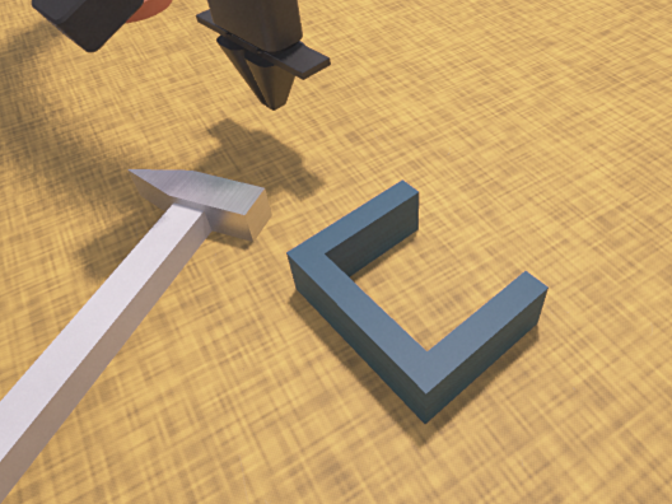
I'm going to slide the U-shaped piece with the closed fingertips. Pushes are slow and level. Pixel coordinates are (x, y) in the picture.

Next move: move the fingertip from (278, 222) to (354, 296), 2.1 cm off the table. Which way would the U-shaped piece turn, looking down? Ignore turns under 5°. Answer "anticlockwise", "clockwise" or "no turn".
anticlockwise
